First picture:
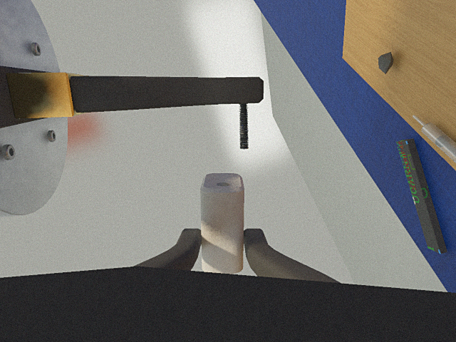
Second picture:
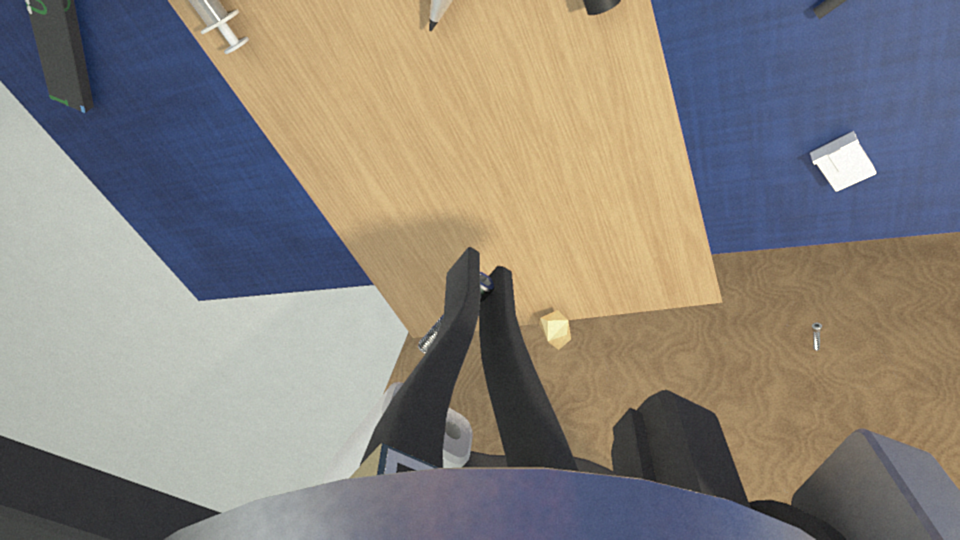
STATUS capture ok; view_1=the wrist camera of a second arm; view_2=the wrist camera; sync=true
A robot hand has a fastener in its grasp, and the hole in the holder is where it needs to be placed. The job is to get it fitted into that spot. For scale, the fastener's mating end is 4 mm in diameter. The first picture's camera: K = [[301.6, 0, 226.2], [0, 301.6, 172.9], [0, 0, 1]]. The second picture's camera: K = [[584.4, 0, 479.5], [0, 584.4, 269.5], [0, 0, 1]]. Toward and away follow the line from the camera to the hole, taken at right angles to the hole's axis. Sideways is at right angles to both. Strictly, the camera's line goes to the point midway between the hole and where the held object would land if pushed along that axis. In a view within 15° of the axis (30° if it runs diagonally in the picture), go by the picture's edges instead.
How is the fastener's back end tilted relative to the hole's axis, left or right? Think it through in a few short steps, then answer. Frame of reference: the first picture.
Tip at (244, 148)
10 mm back along its center line: (243, 124)
If it were straight, that would be at (244, 124)
The difference has a component of 0.8 px left
At about 2.47 px/mm, that's 0.8 / 2.47 = 0.3 mm
Its back end leans asin(0.3 / 10) = 2° that way, so its tip points right
Answer: Left
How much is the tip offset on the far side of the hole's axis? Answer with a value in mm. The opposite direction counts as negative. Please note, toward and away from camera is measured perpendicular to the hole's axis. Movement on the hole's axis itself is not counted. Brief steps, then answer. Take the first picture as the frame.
The first picture: tip at (244, 148), hole at (223, 184)
The second picture: tip at (424, 347), hole at (452, 430)
Let g be the gap along the axis, d the offset away from the first picture's camera, and s the offset to the right in the first picture
s ≈ 8.1 mm
In the first picture it looks 14.8 mm out along the axis: 0.96 g + 0.28 d - 0.01 s = 14.8
In the second picture it looks -18.5 mm across the axis (right is positive): -0.94 d - 0.35 s = -18.5
Solving: g = 10.6 mm, d = 16.7 mm
Answer: 16.7
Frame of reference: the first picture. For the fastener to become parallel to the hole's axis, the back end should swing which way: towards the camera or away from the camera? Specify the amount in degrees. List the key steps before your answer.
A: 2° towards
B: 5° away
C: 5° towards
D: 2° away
If it were straight, the fastener would be seen about 81° from end-on
It's seen about 79° from end-on
Its back end leans 81 - 79 = 2° towards the camera, so its tip points away from the camera
Answer: D
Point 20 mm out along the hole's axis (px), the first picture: (223, 129)
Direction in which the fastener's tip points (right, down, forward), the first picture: [0.03, 0.96, 0.28]
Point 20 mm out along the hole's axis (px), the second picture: (499, 379)
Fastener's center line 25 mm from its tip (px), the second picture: (483, 280)
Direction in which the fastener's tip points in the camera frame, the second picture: [-0.58, 0.67, 0.47]
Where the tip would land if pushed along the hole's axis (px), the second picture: (402, 374)
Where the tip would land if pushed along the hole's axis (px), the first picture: (243, 173)
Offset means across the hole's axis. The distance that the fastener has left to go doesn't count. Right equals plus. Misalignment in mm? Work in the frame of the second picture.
-18.3 mm
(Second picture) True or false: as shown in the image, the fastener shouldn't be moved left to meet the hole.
True
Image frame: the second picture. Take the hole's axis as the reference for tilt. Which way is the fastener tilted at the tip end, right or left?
Left
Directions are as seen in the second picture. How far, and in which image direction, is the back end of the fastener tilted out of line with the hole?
2° to the right
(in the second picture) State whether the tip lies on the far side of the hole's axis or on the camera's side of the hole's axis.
Far side
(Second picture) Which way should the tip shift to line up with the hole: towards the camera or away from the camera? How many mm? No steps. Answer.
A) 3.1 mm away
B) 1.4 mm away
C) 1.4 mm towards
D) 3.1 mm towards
D
